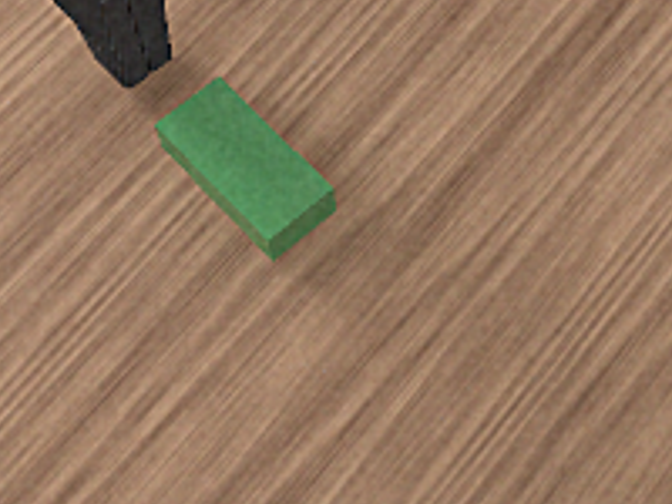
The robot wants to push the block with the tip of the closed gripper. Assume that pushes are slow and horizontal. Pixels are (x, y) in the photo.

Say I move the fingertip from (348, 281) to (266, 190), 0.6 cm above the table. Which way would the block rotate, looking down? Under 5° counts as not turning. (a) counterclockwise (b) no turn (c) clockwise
b
